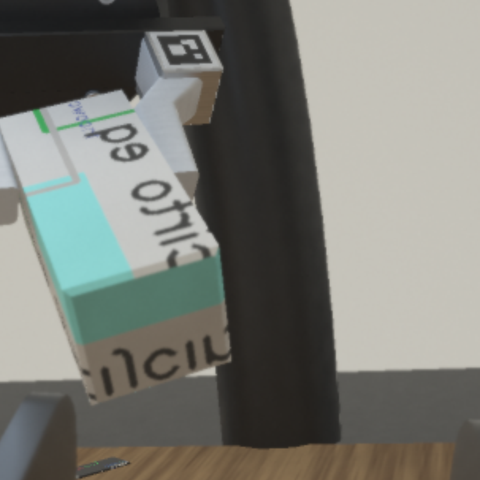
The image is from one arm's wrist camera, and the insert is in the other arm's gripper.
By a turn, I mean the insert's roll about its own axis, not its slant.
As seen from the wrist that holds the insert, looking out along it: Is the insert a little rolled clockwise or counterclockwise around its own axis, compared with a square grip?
clockwise

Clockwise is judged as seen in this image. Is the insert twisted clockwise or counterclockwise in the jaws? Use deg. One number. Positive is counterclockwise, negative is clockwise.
+12

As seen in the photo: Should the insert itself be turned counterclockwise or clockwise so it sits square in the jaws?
clockwise

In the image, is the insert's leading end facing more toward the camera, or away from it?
toward
